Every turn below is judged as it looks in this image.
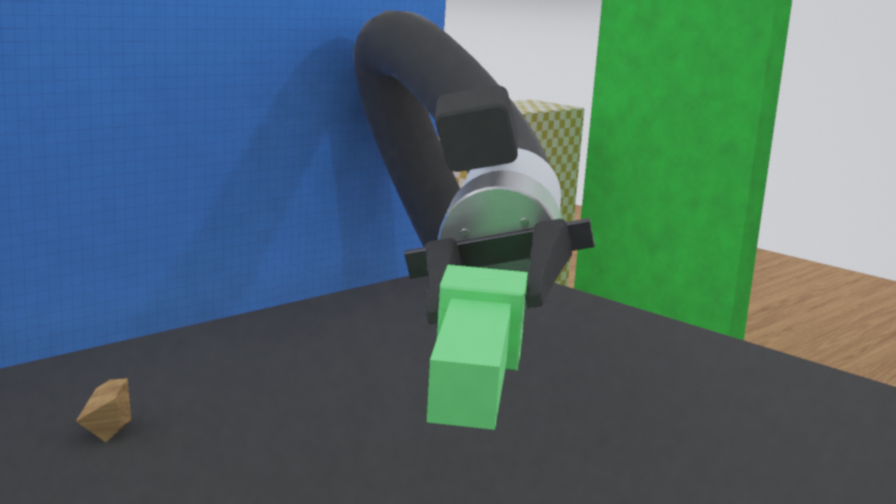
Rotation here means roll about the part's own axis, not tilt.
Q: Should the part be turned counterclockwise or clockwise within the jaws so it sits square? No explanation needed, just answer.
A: counterclockwise
